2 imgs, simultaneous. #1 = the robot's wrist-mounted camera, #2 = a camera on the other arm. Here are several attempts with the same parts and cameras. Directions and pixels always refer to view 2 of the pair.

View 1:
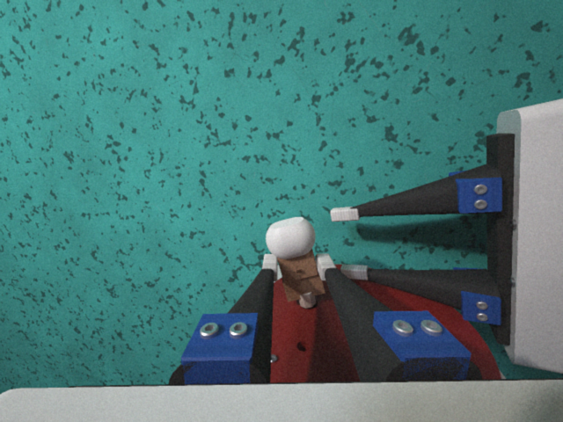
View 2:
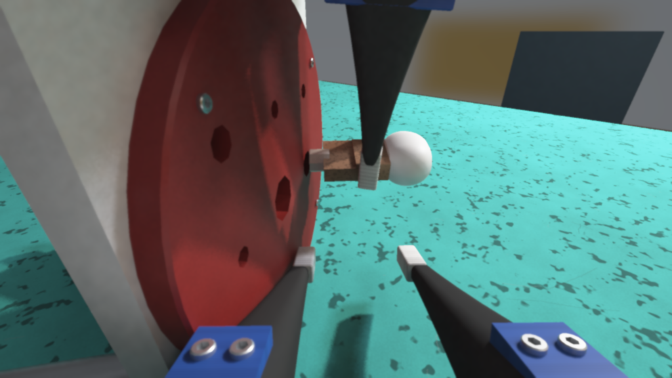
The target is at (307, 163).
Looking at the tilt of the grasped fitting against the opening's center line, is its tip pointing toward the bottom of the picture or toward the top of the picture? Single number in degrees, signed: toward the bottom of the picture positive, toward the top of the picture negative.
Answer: 6

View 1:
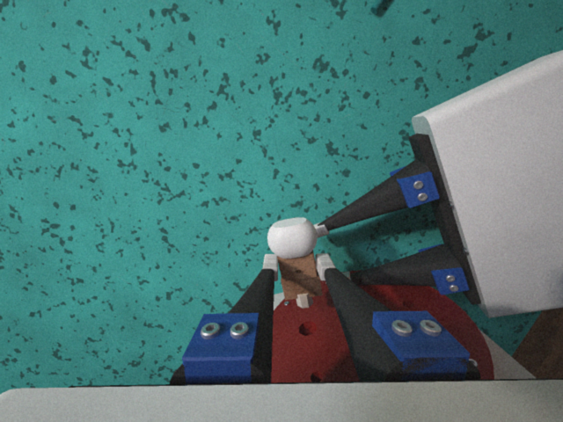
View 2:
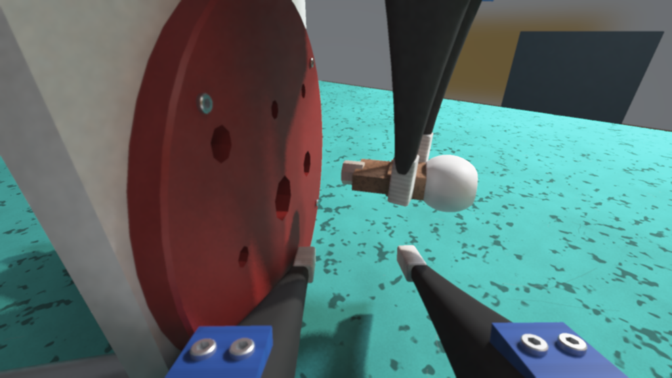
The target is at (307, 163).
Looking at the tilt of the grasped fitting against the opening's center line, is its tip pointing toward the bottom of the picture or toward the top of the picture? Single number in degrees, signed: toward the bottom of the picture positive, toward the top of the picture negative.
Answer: -2

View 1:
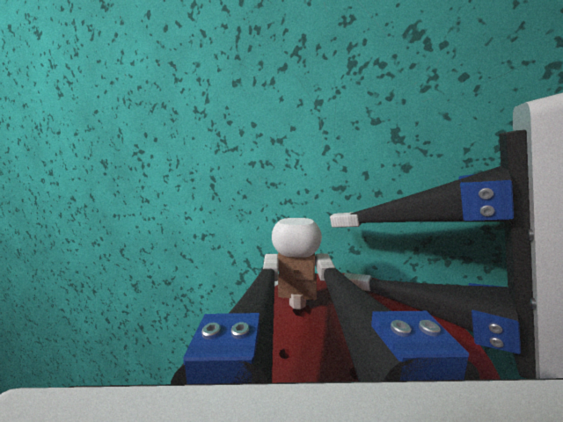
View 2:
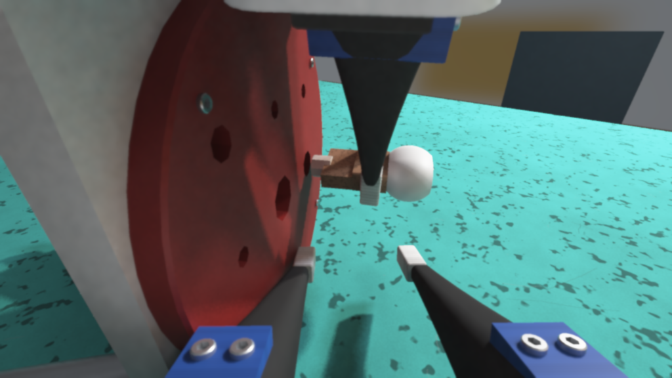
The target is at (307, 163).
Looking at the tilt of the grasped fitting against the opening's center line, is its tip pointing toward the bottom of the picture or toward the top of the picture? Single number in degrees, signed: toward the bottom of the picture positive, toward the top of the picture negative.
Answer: 0

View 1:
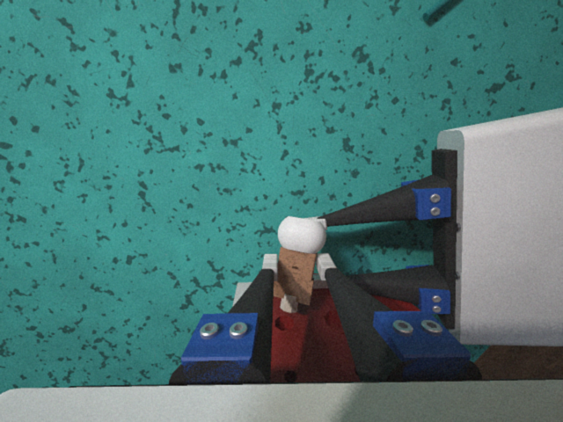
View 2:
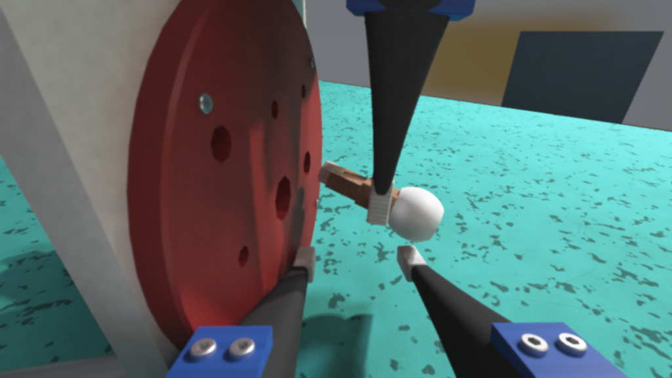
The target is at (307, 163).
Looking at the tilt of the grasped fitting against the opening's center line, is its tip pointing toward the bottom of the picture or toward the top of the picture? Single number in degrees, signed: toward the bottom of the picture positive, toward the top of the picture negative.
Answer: -20

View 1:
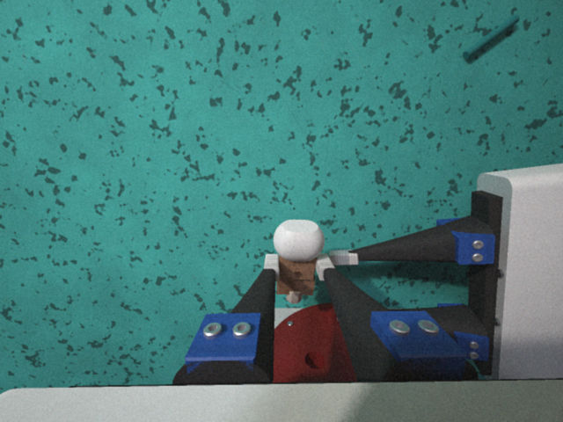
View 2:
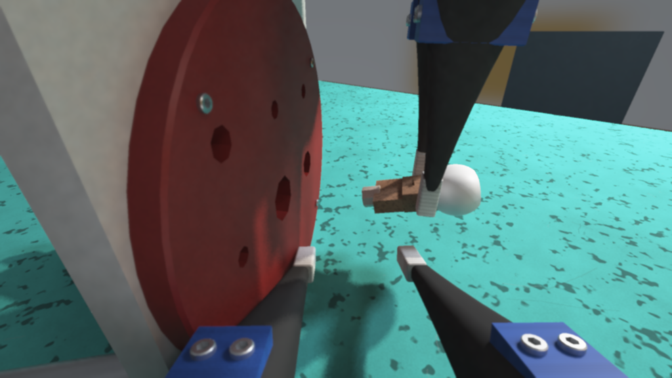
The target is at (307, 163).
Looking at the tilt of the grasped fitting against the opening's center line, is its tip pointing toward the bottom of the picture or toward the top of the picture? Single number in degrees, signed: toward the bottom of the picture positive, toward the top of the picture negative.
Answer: 10
